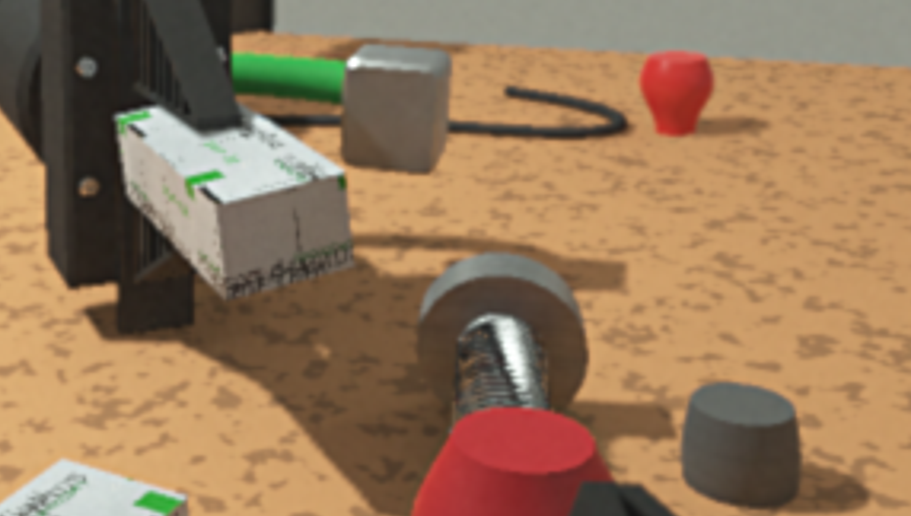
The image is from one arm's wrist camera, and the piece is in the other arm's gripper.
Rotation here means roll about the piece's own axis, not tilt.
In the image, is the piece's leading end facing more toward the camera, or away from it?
Toward

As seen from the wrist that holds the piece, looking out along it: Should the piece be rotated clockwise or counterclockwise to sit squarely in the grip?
Counterclockwise

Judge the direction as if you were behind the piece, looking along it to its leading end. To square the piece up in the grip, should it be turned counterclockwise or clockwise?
Counterclockwise

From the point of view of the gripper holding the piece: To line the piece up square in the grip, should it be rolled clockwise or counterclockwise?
Counterclockwise

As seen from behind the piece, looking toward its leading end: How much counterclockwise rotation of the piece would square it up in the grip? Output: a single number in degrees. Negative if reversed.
8
